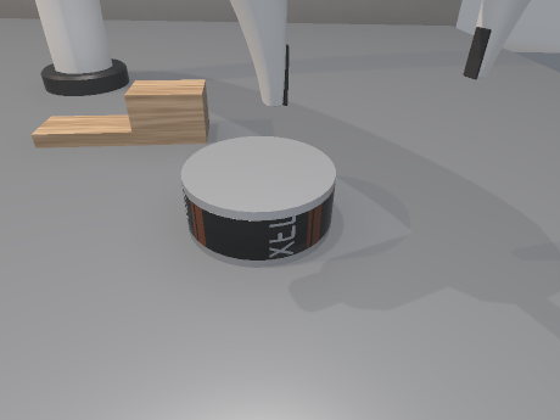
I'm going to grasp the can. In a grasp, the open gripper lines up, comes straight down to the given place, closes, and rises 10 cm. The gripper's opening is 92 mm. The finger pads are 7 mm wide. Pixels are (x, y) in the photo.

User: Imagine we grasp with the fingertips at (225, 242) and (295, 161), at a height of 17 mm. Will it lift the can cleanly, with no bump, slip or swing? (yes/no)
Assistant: yes
